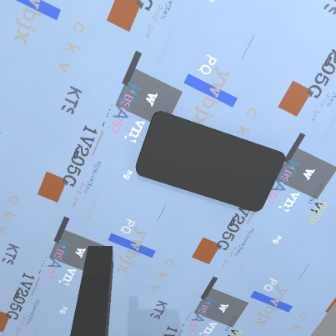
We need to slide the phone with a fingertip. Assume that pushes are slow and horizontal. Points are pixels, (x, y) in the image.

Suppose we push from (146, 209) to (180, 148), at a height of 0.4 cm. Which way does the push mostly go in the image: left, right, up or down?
up

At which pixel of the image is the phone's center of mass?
(209, 163)

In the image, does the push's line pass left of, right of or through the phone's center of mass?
Left of it

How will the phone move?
It slides, and turns clockwise by about 25° (seen from above).
